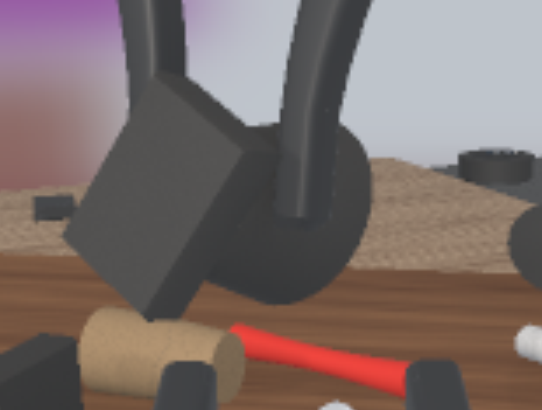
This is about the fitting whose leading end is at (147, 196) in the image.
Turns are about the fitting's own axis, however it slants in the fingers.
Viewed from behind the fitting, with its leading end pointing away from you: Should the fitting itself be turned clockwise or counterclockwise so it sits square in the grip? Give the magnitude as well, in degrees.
Clockwise, 31 degrees
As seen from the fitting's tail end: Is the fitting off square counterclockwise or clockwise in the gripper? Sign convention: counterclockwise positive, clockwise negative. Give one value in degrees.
+31
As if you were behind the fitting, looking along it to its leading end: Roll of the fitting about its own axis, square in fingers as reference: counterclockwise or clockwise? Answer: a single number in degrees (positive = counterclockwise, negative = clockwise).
+31
